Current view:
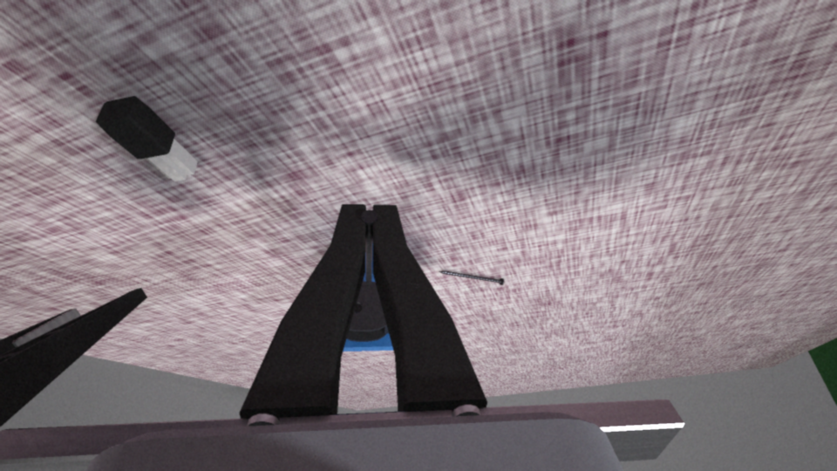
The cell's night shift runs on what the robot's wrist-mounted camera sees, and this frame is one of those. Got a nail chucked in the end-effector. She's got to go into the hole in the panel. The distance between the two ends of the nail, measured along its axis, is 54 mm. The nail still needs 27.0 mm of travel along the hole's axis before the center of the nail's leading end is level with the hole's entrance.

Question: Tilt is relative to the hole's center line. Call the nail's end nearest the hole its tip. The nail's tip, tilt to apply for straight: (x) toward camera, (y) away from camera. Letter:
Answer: y

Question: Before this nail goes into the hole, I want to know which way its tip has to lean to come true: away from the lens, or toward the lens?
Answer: Away from the lens
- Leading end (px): [368, 286]
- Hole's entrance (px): [356, 307]
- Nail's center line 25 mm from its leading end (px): [369, 258]
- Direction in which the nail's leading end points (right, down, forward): [-0.11, 0.52, 0.85]
